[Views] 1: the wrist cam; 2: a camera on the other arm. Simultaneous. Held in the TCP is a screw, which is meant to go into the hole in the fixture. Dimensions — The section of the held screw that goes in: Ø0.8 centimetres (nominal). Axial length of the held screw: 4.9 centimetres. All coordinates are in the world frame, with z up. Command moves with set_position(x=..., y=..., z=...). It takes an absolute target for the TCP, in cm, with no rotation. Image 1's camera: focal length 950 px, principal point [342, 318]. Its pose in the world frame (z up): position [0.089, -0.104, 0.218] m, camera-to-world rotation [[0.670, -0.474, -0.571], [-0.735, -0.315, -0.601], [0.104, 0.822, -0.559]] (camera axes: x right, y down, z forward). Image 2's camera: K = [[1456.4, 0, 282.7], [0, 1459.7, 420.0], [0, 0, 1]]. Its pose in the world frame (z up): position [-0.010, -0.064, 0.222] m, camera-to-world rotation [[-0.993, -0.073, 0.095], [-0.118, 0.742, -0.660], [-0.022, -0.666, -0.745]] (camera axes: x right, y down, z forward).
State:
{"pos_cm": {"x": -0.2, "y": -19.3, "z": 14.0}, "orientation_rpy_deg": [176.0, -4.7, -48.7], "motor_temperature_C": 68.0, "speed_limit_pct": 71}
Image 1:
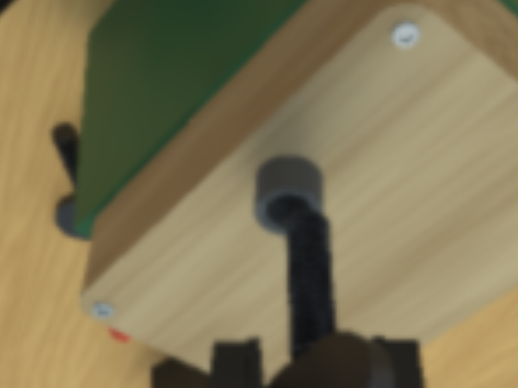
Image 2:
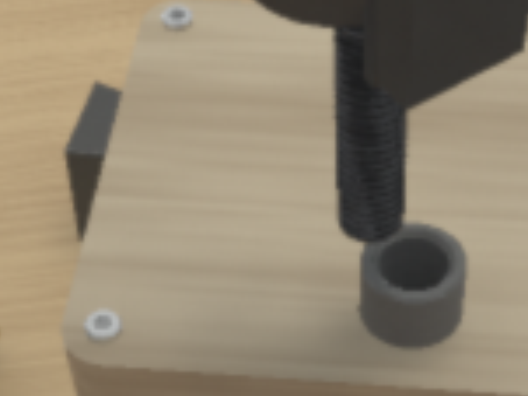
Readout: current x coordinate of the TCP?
-0.2 cm

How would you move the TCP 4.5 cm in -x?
set_position(x=-4.7, y=-19.3, z=14.0)

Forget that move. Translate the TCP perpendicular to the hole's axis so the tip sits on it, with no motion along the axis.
set_position(x=-0.7, y=-19.3, z=14.0)
